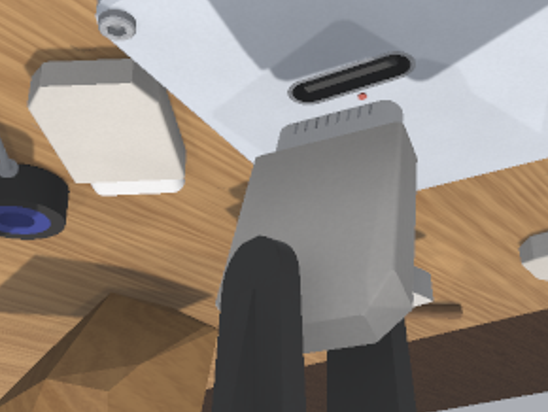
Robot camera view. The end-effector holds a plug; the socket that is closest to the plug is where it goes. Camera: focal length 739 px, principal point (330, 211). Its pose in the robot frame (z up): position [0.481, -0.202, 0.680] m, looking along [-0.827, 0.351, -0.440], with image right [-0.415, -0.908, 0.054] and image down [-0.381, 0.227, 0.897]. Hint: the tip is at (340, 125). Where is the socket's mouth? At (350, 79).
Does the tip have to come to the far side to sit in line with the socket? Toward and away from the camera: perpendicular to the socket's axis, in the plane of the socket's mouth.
Yes
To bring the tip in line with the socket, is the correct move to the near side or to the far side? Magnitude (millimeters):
Far side, 2.8 mm
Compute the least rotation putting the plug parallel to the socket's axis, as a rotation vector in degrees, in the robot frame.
[0, -22, 0]
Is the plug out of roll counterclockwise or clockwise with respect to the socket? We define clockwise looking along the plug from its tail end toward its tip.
Clockwise
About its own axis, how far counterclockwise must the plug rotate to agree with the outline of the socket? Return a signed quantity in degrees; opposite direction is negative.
3
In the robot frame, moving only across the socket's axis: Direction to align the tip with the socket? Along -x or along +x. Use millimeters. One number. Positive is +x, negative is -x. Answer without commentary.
-3.5
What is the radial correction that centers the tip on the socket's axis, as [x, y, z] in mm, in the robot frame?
[-3.5, -1.5, 0.0]
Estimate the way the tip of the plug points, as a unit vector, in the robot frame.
[-0.38, 0.00, -0.93]
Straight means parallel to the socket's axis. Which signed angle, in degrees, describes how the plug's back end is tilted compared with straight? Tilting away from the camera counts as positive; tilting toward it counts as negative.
-21°
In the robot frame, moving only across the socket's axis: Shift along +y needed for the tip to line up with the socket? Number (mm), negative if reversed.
-1.5
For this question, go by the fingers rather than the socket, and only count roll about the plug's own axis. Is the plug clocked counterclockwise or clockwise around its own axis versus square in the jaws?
Clockwise
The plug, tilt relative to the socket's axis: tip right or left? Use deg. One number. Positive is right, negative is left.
8
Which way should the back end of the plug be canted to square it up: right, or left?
It should be canted right.
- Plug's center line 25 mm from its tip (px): (326, 214)
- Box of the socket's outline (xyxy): [292, 54, 411, 102]
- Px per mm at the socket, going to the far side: 2.9
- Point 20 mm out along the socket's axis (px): (357, 164)
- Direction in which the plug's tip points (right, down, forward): [0.10, -0.69, 0.72]
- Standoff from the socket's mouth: 12.6 mm
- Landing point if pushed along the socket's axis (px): (336, 72)
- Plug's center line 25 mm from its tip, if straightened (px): (348, 244)
